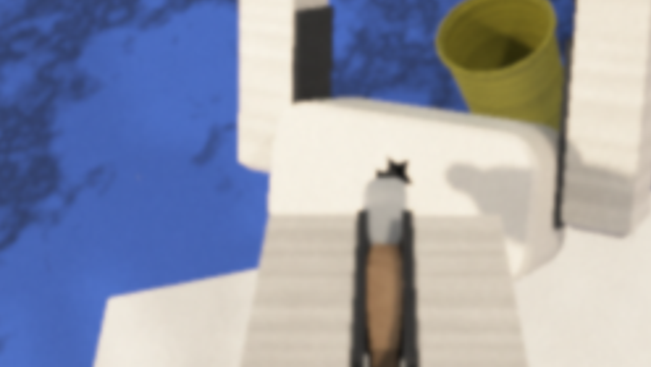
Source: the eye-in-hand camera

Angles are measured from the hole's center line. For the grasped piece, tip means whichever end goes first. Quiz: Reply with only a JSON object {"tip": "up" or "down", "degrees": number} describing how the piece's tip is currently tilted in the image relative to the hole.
{"tip": "up", "degrees": 28}

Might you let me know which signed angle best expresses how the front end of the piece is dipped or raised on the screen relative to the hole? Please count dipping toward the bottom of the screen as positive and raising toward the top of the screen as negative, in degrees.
-28°

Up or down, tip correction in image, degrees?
Down 28°

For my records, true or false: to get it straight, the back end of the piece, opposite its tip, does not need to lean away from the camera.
False

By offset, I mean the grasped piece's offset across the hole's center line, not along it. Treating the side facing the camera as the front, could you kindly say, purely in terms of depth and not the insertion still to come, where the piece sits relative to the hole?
In front of it
